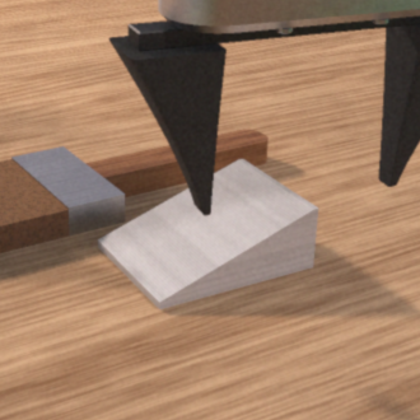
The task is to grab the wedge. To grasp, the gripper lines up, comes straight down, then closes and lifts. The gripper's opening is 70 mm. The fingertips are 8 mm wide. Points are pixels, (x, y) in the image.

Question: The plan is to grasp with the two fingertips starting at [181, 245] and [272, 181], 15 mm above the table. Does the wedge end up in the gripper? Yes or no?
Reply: No
